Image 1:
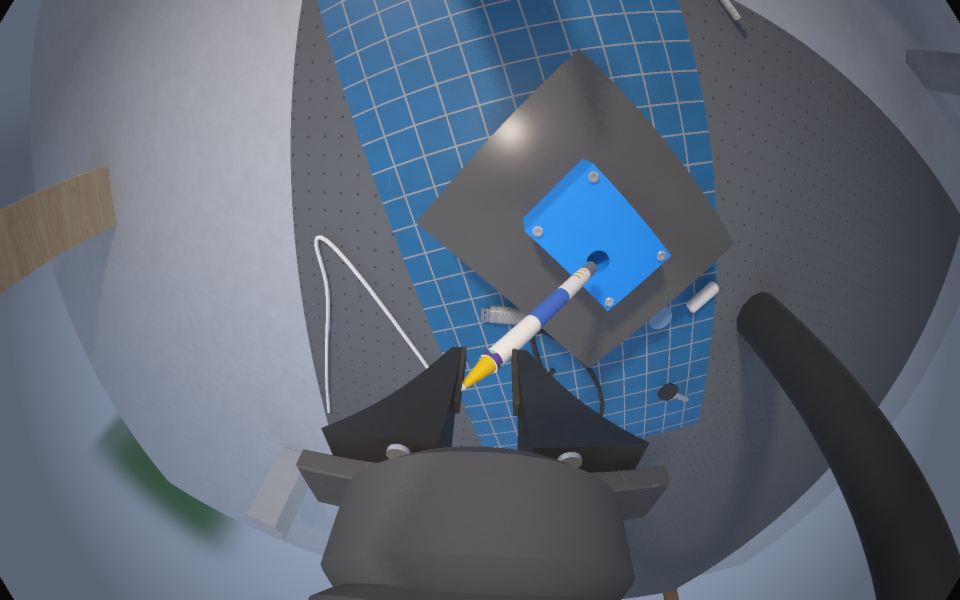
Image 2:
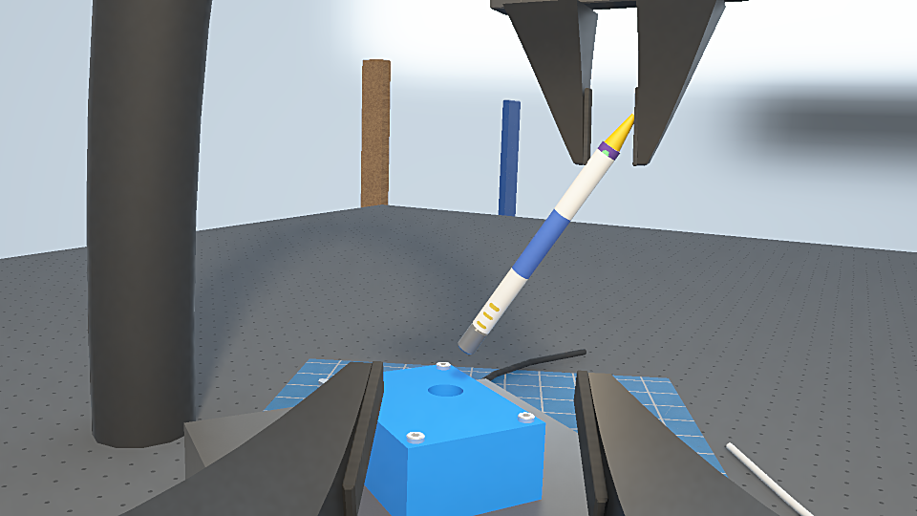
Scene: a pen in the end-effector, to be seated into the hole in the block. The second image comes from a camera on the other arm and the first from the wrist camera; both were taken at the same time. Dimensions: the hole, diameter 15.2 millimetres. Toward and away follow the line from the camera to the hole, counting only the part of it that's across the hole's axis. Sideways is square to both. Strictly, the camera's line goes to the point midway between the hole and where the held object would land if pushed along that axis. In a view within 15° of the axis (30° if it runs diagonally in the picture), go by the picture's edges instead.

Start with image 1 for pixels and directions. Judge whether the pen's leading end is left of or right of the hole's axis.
left
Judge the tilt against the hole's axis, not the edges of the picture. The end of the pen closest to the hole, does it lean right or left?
It leans right.
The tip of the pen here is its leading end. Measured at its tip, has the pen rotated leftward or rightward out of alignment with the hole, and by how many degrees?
Rightward, 27°
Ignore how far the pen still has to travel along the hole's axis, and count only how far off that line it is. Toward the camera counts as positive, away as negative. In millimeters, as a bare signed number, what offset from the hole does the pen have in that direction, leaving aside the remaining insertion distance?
8.8
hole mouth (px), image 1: [598, 261]
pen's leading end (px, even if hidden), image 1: [591, 267]
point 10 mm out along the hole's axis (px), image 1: [601, 267]
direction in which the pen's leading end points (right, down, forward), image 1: [0.60, -0.41, 0.68]
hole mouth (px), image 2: [445, 390]
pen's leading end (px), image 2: [464, 349]
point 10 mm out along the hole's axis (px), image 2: [446, 367]
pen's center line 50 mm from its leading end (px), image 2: [534, 253]
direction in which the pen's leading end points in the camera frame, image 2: [-0.54, 0.79, 0.29]
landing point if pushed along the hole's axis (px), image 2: [463, 396]
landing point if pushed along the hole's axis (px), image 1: [584, 254]
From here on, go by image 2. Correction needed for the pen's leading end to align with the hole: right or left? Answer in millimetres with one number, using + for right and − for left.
-7.4
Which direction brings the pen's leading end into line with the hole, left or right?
left
